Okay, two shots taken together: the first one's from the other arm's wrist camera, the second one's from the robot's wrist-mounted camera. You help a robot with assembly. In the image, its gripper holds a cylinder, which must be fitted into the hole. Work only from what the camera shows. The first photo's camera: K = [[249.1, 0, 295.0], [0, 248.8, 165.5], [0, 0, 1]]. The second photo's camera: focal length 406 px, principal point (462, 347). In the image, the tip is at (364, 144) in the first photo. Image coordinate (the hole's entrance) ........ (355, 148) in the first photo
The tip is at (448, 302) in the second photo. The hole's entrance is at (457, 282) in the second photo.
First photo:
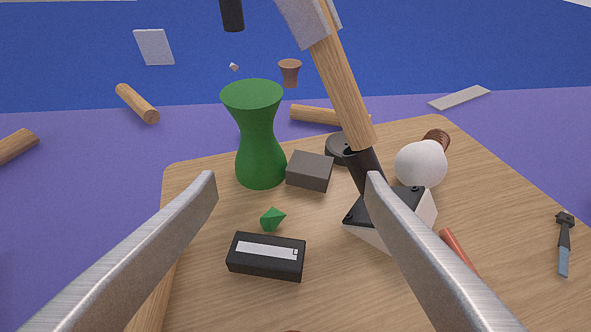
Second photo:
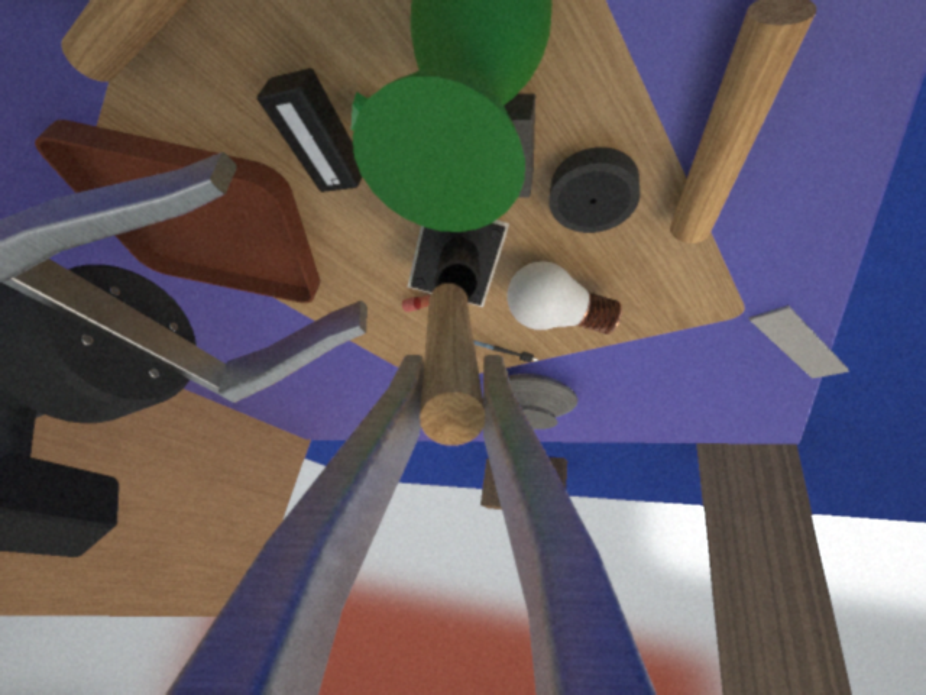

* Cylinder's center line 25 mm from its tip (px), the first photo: (352, 113)
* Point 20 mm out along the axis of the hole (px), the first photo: (345, 125)
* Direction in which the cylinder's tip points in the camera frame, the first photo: [0.44, 0.86, 0.28]
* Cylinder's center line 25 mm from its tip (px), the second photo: (449, 320)
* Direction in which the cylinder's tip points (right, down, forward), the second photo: [-0.05, -0.46, 0.89]
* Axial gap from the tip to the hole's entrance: 3 mm
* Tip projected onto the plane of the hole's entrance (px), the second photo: (448, 300)
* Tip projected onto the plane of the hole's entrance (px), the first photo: (365, 147)
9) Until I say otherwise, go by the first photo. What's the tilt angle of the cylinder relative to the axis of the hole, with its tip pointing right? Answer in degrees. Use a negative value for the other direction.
-1.4
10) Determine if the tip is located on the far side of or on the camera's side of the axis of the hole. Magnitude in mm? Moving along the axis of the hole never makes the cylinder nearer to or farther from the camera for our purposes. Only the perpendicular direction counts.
8 mm to the camera's side
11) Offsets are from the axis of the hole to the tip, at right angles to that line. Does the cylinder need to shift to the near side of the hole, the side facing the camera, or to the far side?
far
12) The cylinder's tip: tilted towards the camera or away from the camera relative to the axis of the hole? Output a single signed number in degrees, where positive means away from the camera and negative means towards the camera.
-3.3
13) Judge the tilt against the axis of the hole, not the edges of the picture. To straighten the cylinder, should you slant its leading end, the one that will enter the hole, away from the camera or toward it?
away
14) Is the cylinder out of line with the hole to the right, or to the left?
right
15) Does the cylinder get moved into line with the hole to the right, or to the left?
left
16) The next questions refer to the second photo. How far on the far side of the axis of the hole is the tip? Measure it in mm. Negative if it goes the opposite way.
10
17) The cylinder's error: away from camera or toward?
Away from the camera.
